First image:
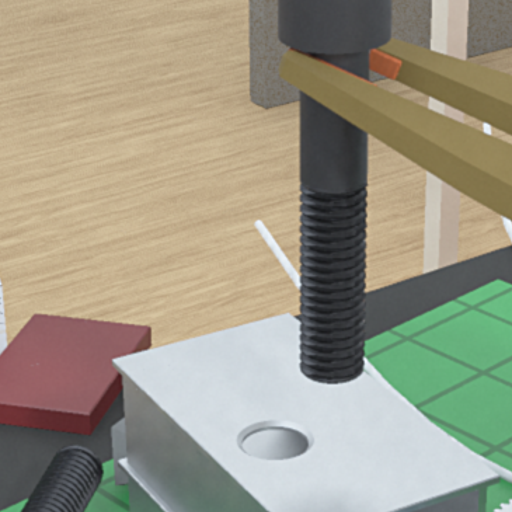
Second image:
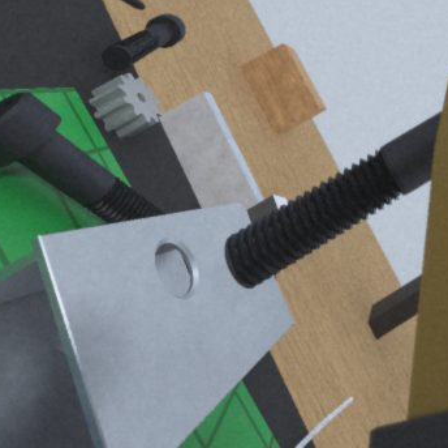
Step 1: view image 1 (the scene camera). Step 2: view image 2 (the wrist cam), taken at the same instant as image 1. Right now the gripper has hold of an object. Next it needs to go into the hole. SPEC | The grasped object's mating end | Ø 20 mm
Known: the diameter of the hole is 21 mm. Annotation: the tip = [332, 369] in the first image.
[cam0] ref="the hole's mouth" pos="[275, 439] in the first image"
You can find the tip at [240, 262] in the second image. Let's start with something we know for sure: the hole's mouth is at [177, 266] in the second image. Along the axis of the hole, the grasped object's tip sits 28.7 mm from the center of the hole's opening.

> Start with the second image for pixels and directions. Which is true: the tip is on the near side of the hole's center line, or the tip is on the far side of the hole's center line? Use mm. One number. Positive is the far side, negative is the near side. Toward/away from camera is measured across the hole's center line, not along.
-15.8

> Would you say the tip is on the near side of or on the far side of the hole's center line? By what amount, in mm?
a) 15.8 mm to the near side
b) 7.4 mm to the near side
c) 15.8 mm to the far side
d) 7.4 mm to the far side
a

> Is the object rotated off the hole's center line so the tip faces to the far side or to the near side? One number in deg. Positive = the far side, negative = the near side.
0

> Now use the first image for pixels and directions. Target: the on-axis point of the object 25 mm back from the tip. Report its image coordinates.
[332, 294]

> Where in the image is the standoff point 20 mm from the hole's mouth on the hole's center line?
[274, 383]

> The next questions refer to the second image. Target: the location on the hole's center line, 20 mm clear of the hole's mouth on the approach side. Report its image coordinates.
[225, 238]

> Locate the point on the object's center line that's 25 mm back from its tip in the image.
[304, 223]

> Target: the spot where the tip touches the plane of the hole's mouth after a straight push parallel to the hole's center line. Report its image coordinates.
[164, 307]

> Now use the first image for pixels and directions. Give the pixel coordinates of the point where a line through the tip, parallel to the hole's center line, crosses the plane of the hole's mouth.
[331, 451]

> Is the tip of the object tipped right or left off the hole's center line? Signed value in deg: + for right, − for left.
0
